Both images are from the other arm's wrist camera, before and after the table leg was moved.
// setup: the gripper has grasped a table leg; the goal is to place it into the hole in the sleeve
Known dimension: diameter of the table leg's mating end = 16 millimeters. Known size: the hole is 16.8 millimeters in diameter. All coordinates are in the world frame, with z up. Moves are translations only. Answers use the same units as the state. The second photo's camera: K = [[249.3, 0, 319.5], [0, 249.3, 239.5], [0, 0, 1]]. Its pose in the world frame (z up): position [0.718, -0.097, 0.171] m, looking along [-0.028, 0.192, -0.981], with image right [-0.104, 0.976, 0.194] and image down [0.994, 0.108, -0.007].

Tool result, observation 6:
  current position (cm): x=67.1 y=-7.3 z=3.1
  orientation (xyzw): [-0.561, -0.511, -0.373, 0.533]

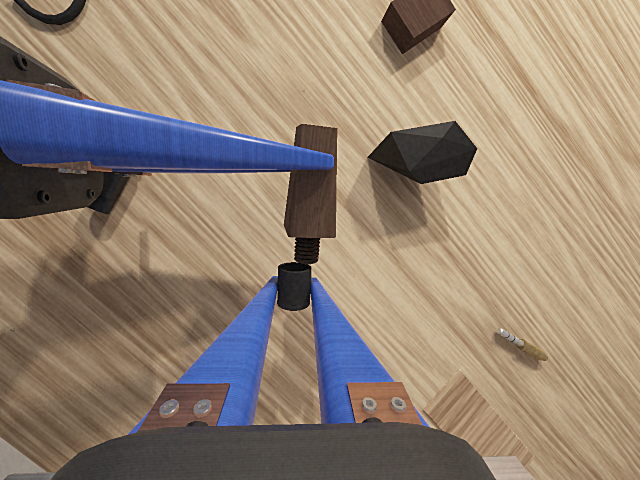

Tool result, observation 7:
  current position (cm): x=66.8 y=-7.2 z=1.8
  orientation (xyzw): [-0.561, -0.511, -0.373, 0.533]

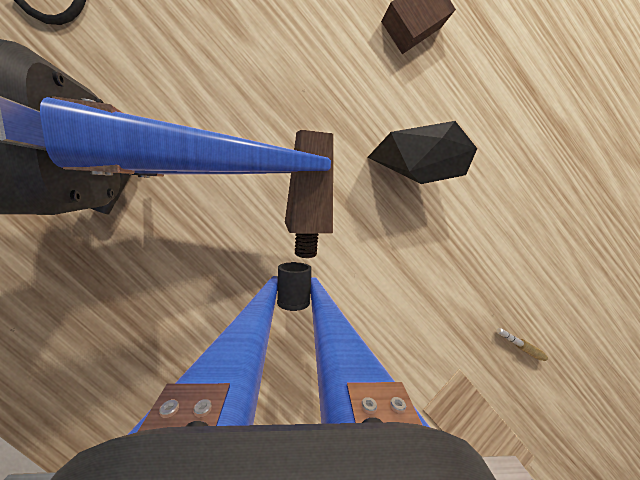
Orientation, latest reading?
[-0.561, -0.511, -0.373, 0.533]
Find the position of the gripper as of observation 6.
x=67.1 y=-7.3 z=3.1
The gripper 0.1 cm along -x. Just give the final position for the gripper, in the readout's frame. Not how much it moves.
x=66.7 y=-7.2 z=1.8
